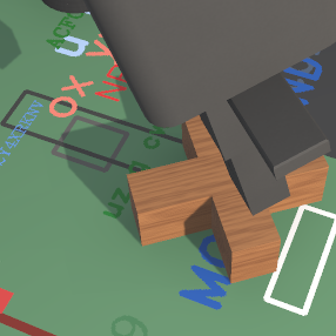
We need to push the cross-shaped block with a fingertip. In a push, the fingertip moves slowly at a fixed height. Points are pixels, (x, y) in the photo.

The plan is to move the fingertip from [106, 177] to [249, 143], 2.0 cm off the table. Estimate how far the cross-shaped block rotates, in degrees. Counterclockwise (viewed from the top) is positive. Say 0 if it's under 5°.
-30
